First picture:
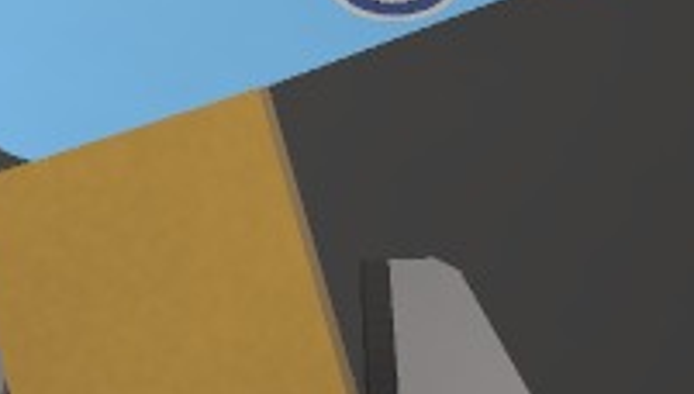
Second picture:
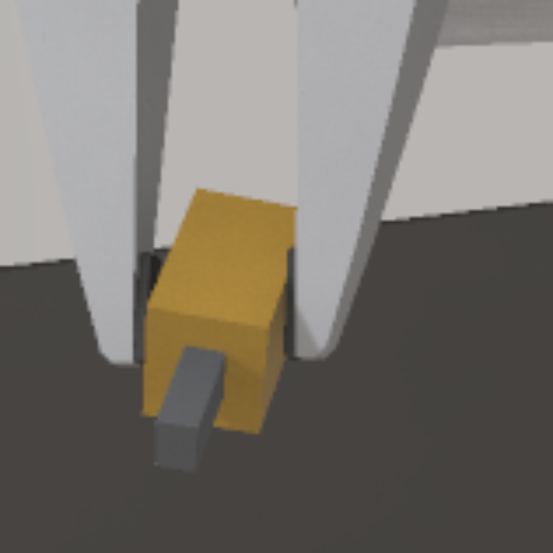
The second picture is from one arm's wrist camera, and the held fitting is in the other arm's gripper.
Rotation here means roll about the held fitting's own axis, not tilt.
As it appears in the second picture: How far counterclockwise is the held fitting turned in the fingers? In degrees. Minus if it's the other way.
-17

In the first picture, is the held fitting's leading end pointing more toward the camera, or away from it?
away

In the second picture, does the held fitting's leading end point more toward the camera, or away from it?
toward

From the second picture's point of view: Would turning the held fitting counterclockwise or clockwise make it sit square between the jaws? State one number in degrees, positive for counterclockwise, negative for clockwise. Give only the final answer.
+17
